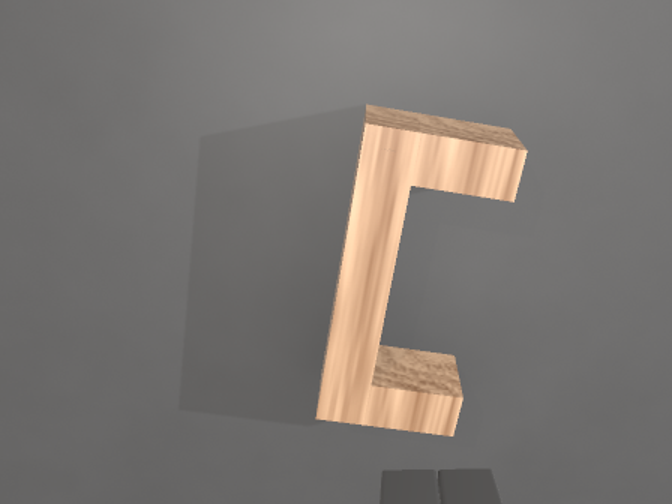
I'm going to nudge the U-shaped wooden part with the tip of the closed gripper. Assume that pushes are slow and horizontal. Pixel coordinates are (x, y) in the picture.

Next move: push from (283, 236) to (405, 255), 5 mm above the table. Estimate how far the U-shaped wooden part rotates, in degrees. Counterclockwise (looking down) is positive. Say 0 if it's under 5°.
-13
